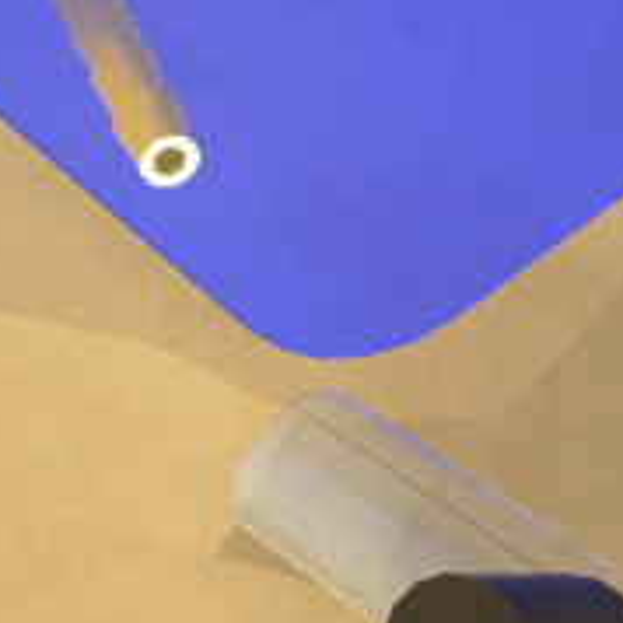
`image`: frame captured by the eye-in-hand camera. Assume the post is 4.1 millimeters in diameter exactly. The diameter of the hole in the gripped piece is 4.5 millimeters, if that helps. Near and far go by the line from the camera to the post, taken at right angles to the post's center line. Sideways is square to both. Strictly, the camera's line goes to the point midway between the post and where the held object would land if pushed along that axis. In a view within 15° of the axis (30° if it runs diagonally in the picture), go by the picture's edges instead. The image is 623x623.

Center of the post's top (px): x=169, y=161
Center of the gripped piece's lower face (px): x=286, y=455
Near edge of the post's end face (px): x=159, y=141
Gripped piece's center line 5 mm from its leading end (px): x=367, y=511
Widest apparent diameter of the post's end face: 58 px
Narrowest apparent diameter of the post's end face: 45 px
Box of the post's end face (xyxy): [141, 137, 197, 185]
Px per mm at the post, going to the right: 18.1
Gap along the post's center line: 24.7 mm
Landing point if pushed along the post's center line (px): x=158, y=193
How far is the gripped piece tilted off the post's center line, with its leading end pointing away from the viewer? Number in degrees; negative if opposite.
-18
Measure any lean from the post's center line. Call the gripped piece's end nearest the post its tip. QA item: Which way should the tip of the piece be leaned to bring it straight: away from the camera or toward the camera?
The tip should be leaned 18° away from the camera.
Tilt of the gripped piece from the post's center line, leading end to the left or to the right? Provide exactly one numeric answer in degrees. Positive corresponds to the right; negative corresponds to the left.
-26
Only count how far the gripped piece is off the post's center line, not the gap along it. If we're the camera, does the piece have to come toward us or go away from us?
toward us
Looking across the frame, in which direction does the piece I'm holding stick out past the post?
To the left.
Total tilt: 32°
